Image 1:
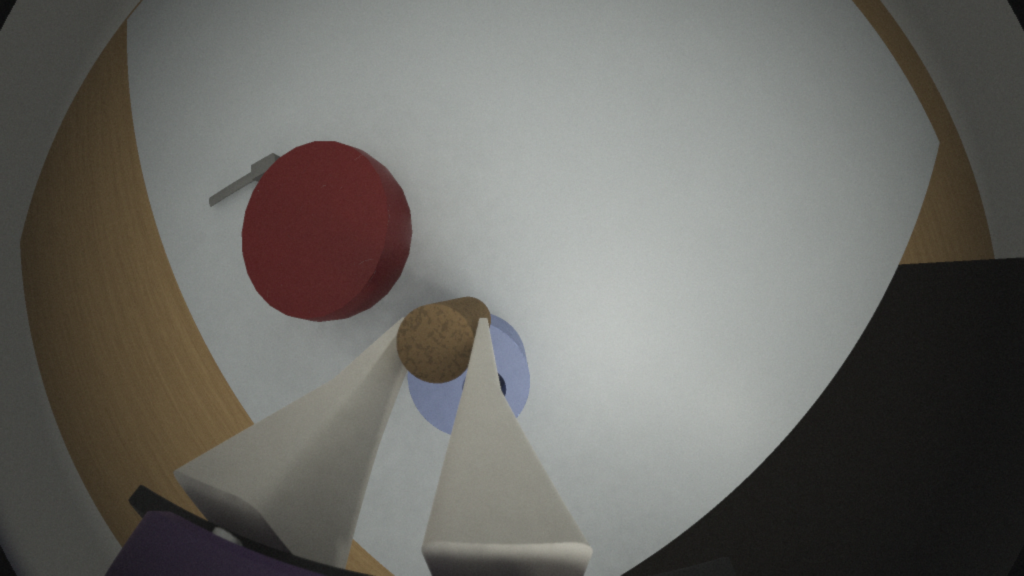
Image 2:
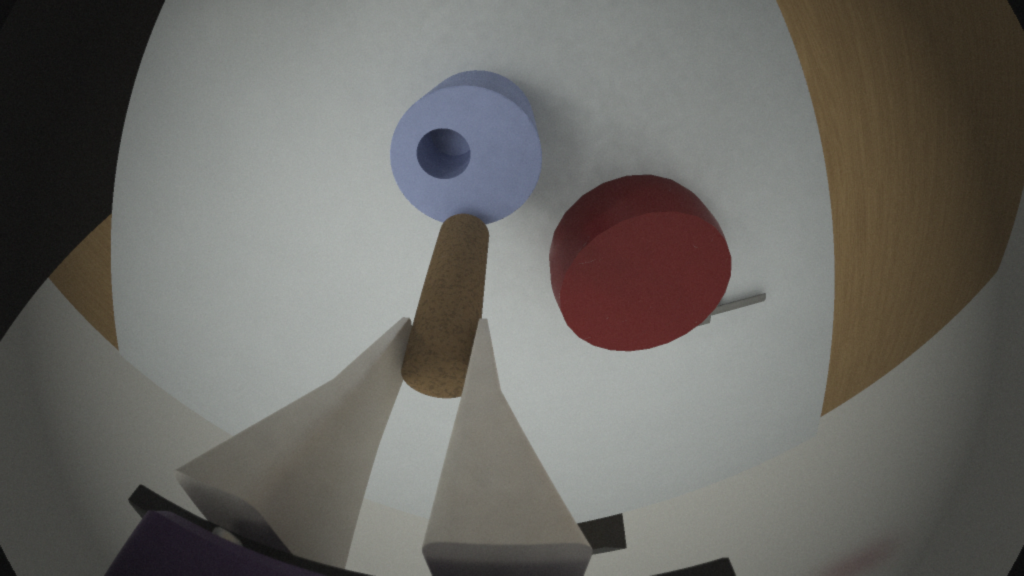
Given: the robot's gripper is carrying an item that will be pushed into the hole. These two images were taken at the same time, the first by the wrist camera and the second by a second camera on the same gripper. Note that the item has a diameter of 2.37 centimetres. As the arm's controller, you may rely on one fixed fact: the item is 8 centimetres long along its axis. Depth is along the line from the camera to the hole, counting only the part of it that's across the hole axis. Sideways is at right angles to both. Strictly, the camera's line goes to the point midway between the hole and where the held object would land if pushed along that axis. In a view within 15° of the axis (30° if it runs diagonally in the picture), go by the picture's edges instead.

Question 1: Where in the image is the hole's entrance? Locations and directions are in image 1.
(484, 389)
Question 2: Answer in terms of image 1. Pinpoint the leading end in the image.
(468, 319)
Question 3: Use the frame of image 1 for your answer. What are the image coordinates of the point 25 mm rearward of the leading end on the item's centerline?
(461, 324)
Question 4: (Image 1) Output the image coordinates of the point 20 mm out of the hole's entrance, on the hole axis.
(481, 400)
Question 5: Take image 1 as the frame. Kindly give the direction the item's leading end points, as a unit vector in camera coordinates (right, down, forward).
[0.00, 0.00, 1.00]
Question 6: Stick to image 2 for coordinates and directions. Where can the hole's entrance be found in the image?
(443, 154)
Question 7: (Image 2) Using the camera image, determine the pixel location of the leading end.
(464, 235)
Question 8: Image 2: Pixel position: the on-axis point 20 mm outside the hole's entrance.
(434, 171)
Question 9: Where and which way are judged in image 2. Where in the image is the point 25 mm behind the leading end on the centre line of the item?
(457, 267)
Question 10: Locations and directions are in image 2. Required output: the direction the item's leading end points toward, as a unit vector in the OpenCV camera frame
[0.00, -0.66, 0.76]
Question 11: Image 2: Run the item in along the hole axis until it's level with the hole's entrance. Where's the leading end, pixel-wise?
(465, 228)
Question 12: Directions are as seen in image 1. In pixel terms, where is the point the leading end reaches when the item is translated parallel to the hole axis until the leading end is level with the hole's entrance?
(469, 318)
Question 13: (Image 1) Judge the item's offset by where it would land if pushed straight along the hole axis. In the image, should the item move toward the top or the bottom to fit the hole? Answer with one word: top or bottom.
bottom
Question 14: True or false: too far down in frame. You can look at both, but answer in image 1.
False
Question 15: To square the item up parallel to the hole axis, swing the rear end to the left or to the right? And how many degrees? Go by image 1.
0°
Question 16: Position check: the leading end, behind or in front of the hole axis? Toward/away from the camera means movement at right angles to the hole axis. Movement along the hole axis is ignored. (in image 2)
Behind
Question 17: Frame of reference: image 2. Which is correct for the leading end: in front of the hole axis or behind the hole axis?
Behind
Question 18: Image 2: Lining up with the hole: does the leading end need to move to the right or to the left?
Left
